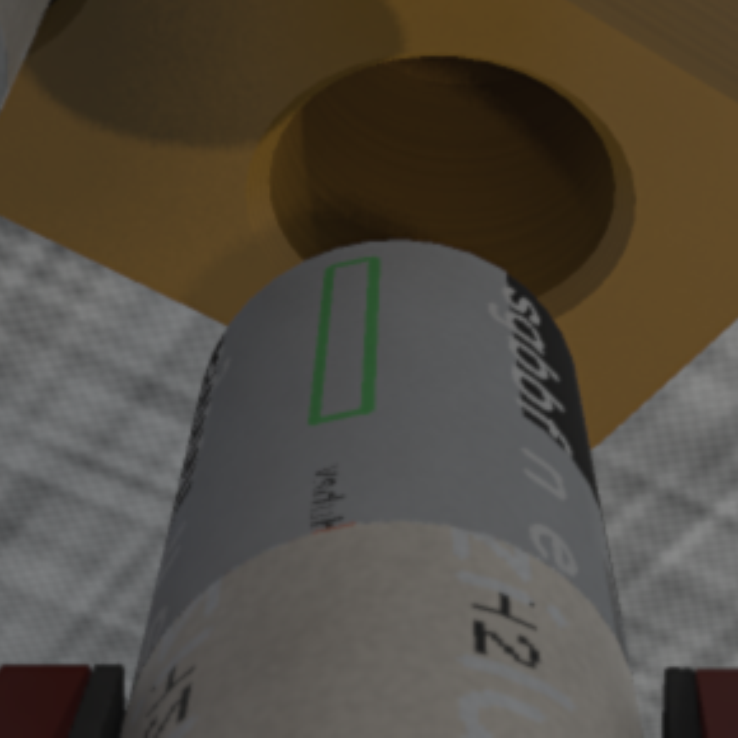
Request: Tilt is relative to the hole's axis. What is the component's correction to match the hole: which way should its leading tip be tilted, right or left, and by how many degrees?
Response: Right, 3 degrees
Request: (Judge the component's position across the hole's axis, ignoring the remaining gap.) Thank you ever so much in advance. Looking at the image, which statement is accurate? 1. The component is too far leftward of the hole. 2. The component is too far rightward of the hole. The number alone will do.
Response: 1
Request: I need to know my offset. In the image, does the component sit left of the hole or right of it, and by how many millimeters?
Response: Left of it, 2.8 mm
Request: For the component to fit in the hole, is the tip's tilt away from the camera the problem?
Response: Yes
